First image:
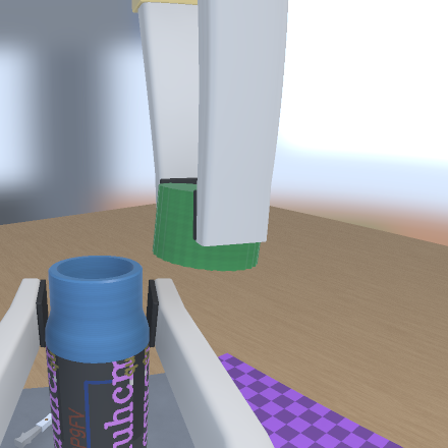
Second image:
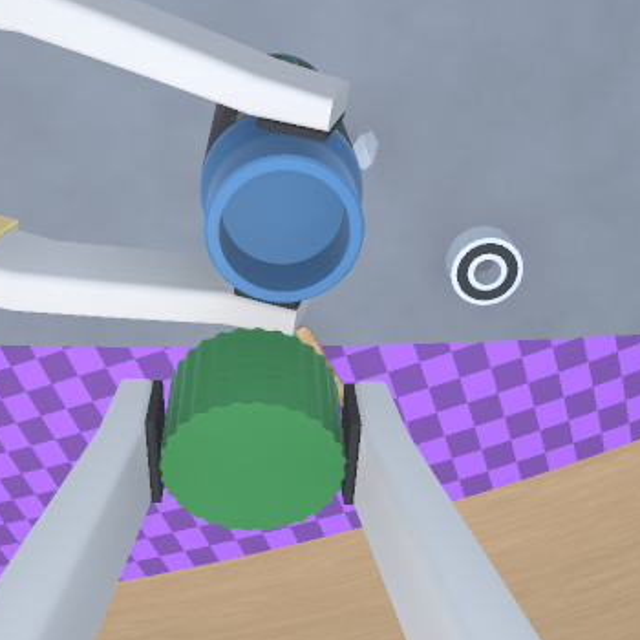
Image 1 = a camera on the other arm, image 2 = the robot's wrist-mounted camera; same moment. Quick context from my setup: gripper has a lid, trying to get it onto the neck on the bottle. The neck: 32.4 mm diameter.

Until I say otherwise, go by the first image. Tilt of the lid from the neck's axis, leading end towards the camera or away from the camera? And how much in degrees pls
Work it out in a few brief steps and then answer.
Leading end at (205, 256)
10 mm back along its center line: (208, 227)
If it were straight, that would be at (205, 227)
The difference has a component of 0.1 px away from the camera
At about 0.69 px/mm, that's 0.1 / 0.69 = 0.1 mm
Its rear end leans asin(0.1 / 10) = 1° that way, so its leading end points towards the camera
Answer: Towards, 1°

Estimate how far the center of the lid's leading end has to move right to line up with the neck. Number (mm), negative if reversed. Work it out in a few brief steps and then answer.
Leading end at (205, 256), neck at (95, 267)
Gap along the axis ≈ 2.8 mm
Pushed straight on, it lands at (204, 264)
Its miss has a component of 110.1 px right
Scale that way ≈ 2.92 px/mm
Offset = 110.1 / 2.92 = 37.7 mm
Answer: -37.7

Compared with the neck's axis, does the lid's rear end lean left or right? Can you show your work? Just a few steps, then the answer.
Leading end at (205, 256)
10 mm back along its center line: (208, 227)
If it were straight, that would be at (205, 227)
The difference has a component of 2.8 px right
At about 2.89 px/mm, that's 2.8 / 2.89 = 1.0 mm
Its rear end leans asin(1.0 / 10) = 6° that way, so its leading end points left
Answer: Right
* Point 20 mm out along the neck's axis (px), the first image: (93, 209)
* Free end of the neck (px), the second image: (284, 232)
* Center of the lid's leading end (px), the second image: (253, 395)
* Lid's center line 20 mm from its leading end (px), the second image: (252, 460)
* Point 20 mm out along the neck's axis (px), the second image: (287, 277)
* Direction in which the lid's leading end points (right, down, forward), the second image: [0.00, -0.49, 0.87]
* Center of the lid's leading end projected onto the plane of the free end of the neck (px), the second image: (253, 388)

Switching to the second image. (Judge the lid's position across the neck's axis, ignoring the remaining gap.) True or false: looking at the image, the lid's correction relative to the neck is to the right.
True
